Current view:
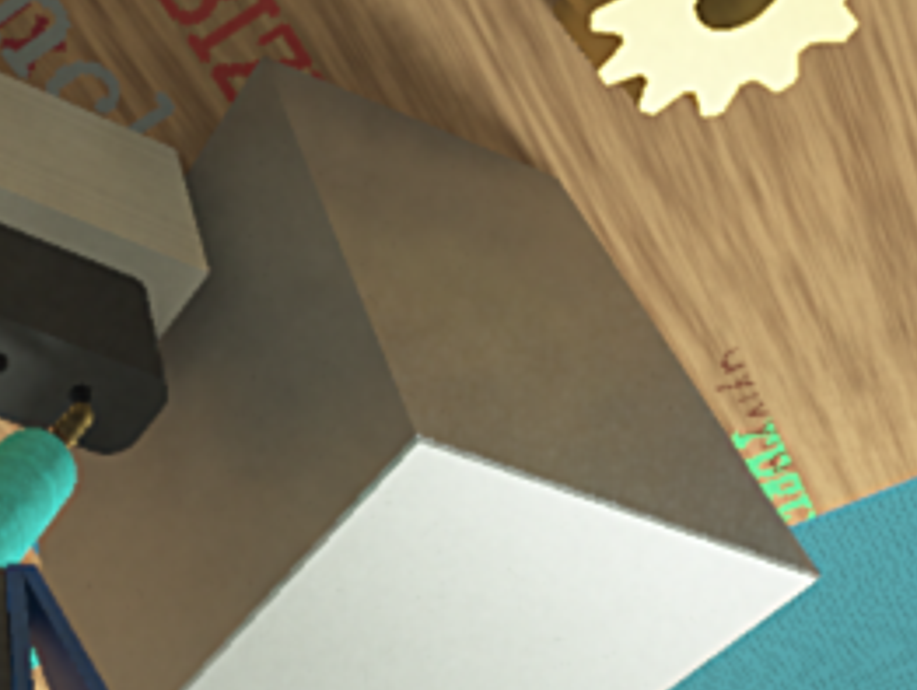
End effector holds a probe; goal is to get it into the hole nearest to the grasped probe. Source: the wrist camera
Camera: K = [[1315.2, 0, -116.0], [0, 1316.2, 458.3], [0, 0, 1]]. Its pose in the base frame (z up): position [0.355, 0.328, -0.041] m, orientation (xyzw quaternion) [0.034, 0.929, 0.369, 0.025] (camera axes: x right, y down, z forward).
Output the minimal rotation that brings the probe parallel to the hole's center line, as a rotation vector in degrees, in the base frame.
[-25, -19, 0]
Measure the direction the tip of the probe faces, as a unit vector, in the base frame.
[-0.31, 0.42, -0.85]
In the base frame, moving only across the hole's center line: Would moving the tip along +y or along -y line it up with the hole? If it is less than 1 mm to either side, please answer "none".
+y
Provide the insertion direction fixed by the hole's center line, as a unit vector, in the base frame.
[0.00, 0.00, -1.00]
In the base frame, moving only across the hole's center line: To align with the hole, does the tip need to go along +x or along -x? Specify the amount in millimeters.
+x, 0.6 mm
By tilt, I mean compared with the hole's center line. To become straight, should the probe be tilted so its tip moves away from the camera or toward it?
It should be tilted so its tip moves toward the camera.
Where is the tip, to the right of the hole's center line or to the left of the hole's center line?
Right
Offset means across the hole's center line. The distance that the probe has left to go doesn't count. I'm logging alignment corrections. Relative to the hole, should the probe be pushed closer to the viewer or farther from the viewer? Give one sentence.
It should be pushed farther from the viewer.
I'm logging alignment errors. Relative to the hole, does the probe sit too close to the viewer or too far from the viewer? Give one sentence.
It sits too close to the viewer.
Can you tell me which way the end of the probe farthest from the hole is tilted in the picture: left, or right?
Left
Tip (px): (88, 405)
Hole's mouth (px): (81, 394)
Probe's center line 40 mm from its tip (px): (14, 491)
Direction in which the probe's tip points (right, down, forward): [0.36, -0.29, 0.88]
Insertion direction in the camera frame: [0.02, -0.69, 0.73]
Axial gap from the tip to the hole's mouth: 5.4 mm
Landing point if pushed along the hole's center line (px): (85, 381)
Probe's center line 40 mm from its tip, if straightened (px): (117, 616)
